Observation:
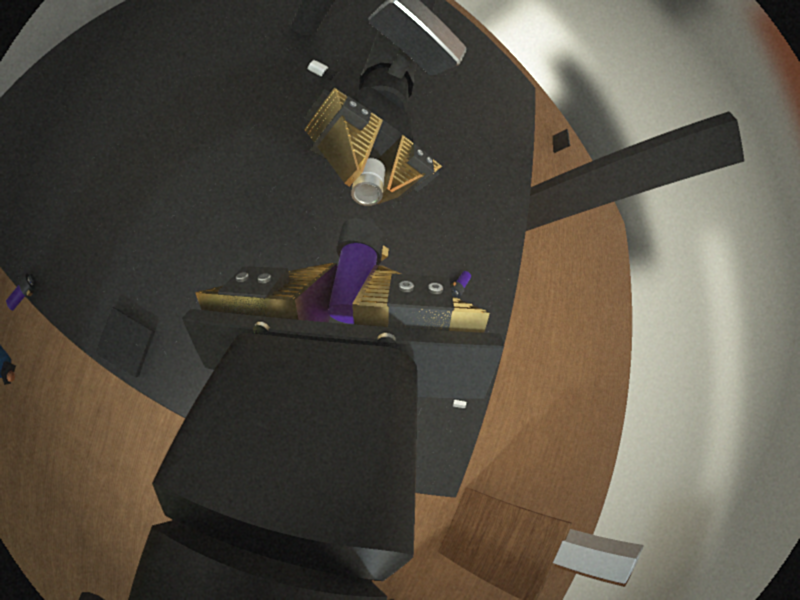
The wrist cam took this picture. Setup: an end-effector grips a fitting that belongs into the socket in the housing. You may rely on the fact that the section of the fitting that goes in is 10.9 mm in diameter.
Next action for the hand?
Swing the fitting's back end 2.9° right, pivoting on its tip. Shift the fitting 1 mm left and 3 mm to the near side. Then slide it straight in.
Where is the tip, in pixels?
(364, 224)
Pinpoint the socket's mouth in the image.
(366, 194)
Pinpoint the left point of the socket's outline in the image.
(354, 192)
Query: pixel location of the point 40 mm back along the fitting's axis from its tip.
(351, 297)
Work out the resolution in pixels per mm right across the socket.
2.0
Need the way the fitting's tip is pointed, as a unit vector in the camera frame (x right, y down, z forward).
[0.06, -0.86, 0.51]
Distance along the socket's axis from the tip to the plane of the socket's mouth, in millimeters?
19 mm
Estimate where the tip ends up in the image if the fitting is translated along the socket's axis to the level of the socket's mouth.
(368, 198)
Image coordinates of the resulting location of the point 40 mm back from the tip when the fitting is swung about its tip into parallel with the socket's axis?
(356, 298)
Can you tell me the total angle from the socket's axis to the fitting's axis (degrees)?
2.9°
